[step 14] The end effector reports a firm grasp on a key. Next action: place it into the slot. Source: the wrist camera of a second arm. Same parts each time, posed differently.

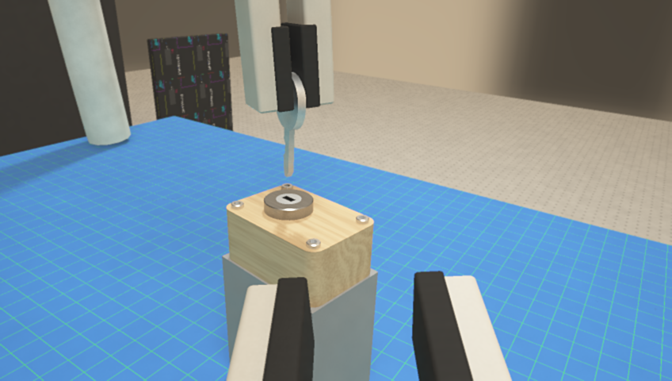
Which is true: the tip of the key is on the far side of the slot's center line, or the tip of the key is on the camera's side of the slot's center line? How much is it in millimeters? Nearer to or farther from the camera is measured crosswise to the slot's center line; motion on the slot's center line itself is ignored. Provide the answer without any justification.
camera's side, 2 mm

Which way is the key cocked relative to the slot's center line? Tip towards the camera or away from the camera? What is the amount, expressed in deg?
away, 0.8°

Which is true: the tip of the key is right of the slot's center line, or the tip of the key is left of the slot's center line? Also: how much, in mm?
0 mm
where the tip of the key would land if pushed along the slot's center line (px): (288, 200)

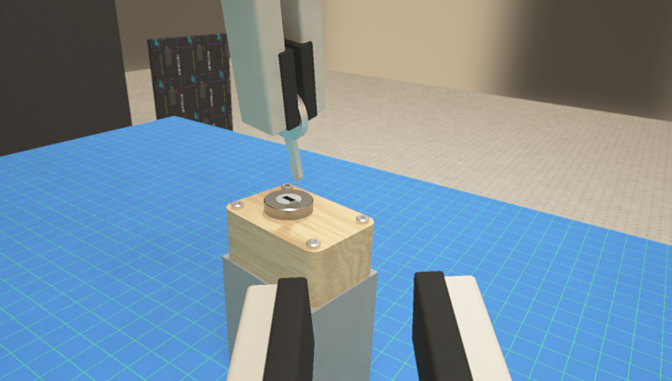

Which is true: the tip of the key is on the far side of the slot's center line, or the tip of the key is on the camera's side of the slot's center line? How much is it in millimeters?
far side, 3 mm

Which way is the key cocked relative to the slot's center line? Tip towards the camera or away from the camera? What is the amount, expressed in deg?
away, 8.4°

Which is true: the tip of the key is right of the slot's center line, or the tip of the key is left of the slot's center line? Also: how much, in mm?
right, 4 mm
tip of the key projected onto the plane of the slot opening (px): (297, 196)

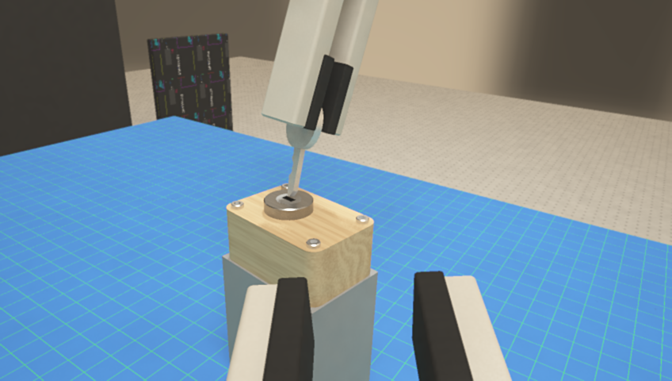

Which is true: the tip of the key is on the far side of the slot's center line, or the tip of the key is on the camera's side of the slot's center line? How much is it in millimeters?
far side, 1 mm

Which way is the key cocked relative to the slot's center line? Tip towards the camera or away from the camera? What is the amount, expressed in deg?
towards, 17.1°

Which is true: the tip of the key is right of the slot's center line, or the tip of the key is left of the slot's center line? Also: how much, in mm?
right, 1 mm
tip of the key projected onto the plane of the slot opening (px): (290, 198)

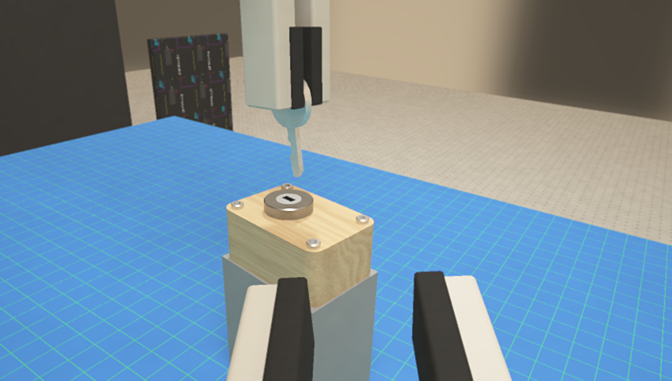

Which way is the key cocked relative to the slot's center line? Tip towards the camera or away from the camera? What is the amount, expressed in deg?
towards, 8.6°

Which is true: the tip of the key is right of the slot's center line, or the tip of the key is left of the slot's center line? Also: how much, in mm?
right, 4 mm
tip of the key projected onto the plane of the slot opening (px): (297, 199)

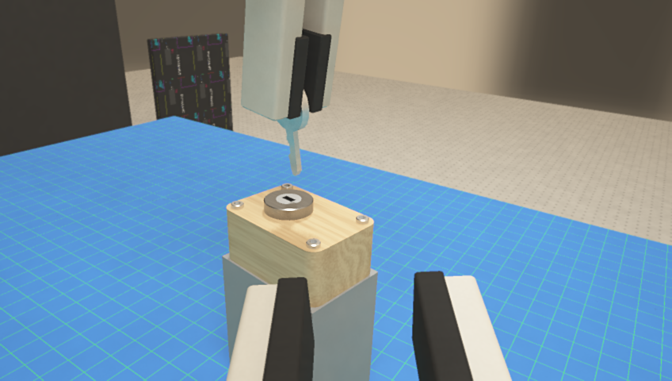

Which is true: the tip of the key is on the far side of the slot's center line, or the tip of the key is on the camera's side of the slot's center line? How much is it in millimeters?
far side, 3 mm

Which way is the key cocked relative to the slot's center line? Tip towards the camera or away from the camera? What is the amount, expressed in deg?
away, 5.3°

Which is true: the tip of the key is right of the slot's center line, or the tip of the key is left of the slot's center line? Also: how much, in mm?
right, 4 mm
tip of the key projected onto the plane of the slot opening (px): (296, 196)

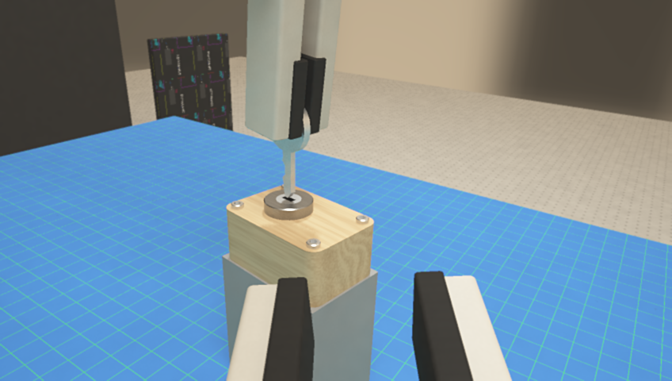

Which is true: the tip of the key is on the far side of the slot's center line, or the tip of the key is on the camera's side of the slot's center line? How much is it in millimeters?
0 mm

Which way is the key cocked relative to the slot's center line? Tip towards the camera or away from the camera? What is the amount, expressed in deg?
0.0°

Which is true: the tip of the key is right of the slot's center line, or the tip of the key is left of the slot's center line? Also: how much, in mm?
0 mm
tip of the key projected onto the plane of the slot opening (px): (288, 198)

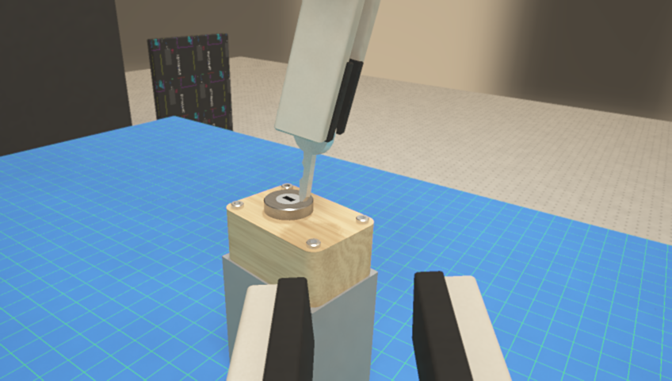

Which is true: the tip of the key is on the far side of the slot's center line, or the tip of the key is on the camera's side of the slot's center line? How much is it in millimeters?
camera's side, 8 mm

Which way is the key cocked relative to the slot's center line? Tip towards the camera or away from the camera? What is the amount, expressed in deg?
towards, 4.5°

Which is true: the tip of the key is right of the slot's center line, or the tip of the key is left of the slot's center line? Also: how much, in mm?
right, 7 mm
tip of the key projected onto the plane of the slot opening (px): (302, 205)

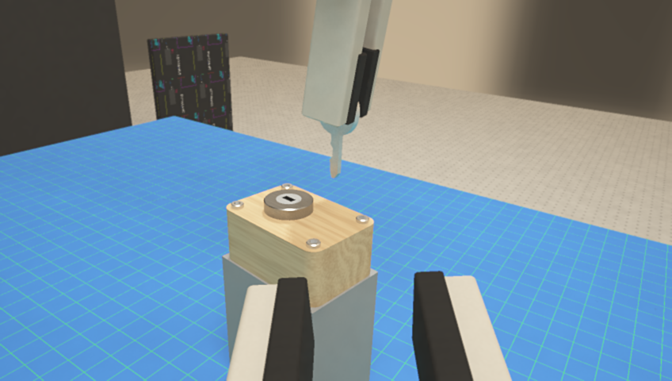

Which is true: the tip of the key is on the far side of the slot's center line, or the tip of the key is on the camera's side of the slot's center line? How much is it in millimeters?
far side, 22 mm

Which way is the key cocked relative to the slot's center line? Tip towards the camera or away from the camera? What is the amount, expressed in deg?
towards, 3.0°

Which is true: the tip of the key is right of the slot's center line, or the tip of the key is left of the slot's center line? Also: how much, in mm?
right, 23 mm
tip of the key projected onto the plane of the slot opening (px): (334, 181)
